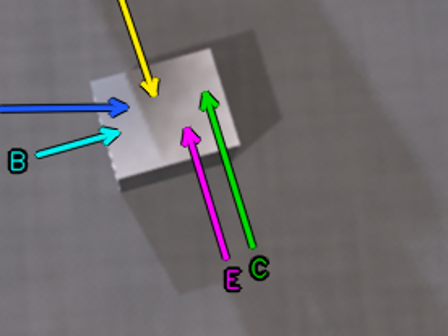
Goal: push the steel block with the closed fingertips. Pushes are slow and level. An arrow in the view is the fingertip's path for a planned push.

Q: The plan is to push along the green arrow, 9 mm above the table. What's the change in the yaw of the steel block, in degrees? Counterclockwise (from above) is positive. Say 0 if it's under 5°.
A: 48
